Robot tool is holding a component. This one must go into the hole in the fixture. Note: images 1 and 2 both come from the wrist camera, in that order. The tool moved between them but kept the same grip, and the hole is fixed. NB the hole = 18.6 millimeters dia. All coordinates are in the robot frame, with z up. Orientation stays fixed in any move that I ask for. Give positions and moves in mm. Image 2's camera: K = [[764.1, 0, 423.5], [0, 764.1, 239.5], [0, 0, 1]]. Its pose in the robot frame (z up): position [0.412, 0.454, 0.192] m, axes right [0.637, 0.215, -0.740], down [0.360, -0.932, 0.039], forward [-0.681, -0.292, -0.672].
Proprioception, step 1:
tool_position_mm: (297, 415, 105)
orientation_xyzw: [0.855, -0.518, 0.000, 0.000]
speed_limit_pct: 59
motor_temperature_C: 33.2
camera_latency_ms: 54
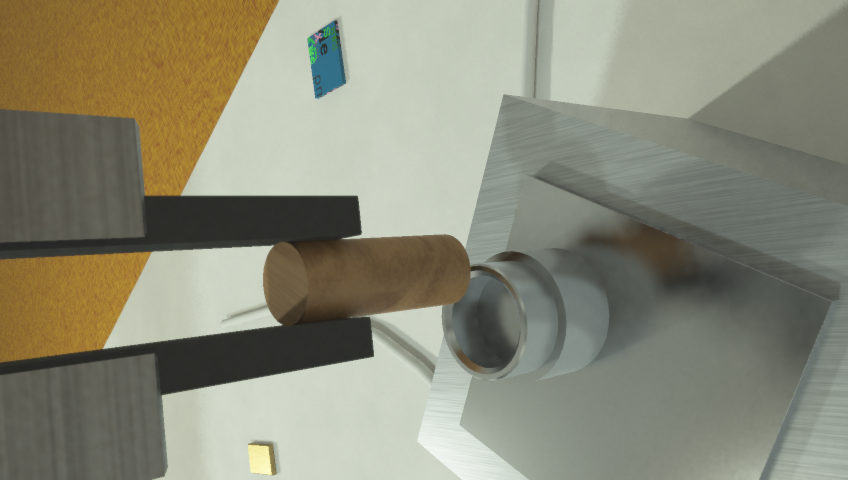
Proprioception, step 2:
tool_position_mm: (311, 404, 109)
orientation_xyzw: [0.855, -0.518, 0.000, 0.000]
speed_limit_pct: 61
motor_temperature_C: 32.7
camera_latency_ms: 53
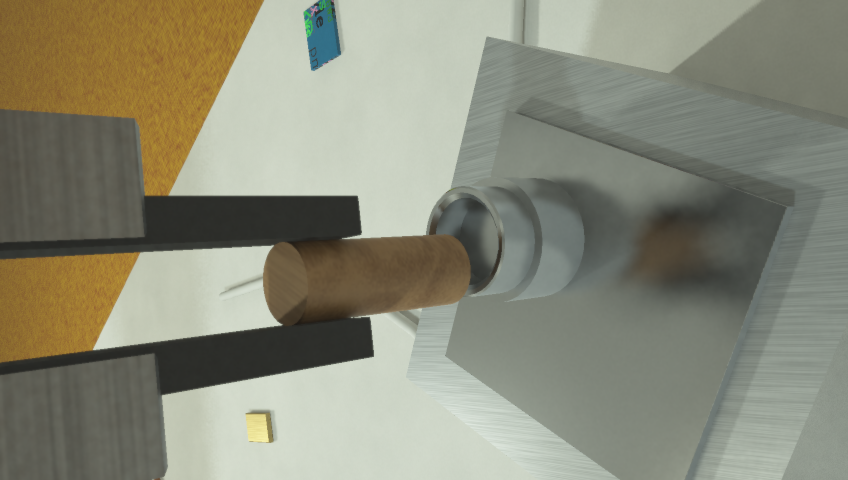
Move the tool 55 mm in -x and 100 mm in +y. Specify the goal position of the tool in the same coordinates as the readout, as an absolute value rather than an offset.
(256, 504, 109)
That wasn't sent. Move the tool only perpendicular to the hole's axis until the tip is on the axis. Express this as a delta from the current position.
(-3, 5, 0)
